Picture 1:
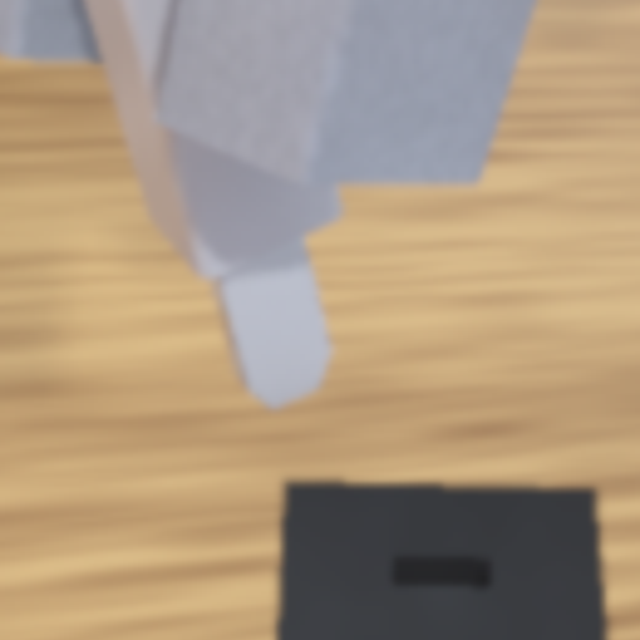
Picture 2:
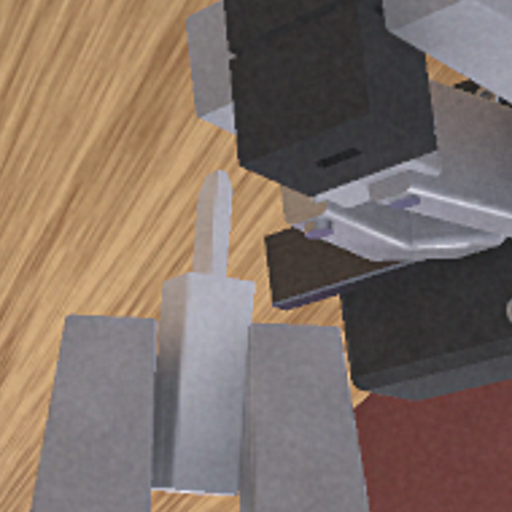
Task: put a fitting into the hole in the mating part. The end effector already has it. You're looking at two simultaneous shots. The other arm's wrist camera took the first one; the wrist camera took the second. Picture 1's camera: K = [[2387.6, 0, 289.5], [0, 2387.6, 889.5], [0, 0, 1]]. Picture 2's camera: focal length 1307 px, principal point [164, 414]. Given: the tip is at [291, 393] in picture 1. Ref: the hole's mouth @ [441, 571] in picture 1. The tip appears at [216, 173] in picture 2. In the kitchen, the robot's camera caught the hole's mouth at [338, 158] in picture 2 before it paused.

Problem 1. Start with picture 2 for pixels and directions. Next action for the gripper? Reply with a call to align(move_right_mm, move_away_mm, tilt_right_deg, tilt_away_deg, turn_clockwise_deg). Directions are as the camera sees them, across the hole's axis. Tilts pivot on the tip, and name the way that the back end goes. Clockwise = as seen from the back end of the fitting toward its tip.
align(13.6, 5.1, 10, -7, 28)
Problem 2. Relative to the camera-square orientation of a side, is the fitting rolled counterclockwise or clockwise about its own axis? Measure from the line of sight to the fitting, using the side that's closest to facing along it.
Clockwise
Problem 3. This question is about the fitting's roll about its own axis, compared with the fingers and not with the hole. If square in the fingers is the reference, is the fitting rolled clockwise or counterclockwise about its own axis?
Clockwise
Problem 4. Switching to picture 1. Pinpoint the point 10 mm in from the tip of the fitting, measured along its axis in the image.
[253, 248]
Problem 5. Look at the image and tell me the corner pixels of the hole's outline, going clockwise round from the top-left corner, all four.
[390, 555], [492, 557], [493, 587], [389, 584]
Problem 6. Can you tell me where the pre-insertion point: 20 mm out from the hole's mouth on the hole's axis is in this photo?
[464, 261]
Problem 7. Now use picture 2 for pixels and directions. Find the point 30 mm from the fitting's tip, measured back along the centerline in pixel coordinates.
[195, 444]
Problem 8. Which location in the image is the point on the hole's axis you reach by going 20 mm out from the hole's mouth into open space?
[356, 326]
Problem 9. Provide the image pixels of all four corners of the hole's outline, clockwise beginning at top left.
[312, 163], [353, 147], [364, 153], [323, 168]
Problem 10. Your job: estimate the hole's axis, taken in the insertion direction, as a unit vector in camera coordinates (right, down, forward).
[-0.07, -0.97, 0.23]
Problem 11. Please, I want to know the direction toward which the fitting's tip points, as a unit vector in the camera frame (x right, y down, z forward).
[0.08, -0.99, 0.08]
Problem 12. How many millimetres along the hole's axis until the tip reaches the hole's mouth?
2.4 mm
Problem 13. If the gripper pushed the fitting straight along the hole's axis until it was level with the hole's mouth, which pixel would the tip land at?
[215, 153]
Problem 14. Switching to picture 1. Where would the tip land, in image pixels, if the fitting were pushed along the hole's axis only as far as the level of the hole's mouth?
[291, 426]
